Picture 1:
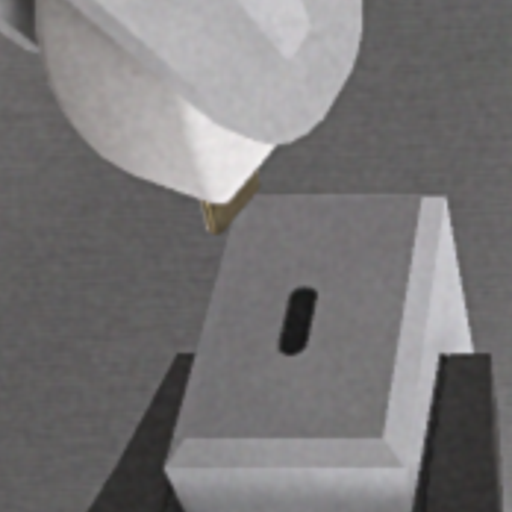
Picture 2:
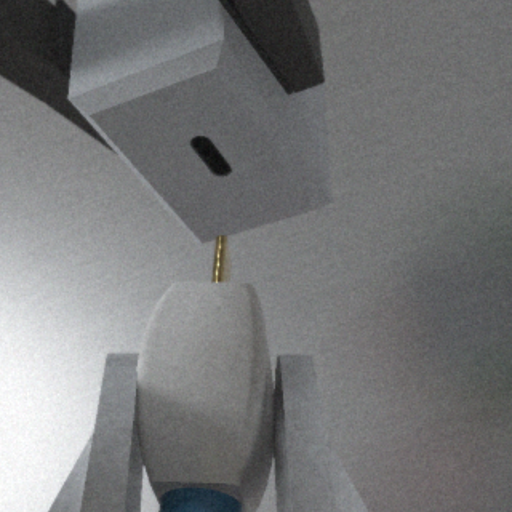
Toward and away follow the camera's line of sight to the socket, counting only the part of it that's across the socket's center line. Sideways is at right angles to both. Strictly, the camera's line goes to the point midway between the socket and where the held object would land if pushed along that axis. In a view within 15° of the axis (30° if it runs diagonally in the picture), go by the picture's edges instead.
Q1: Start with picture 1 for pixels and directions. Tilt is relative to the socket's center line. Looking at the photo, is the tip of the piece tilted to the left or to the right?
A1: To the left.
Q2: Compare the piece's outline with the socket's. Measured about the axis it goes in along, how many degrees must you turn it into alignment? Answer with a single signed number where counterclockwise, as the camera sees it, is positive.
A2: +21.0 degrees
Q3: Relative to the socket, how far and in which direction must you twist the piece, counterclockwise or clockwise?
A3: Twist it 21.0° counterclockwise.
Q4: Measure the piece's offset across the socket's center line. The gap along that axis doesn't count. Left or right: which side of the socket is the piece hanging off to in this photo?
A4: left
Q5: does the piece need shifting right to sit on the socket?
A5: yes
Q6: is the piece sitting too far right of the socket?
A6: no
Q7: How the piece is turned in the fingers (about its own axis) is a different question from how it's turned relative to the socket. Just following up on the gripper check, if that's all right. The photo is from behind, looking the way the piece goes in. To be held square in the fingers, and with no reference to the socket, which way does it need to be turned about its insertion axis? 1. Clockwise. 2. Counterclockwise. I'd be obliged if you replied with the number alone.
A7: 1
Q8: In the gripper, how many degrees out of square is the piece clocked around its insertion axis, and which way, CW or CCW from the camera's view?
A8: 6.7° CCW
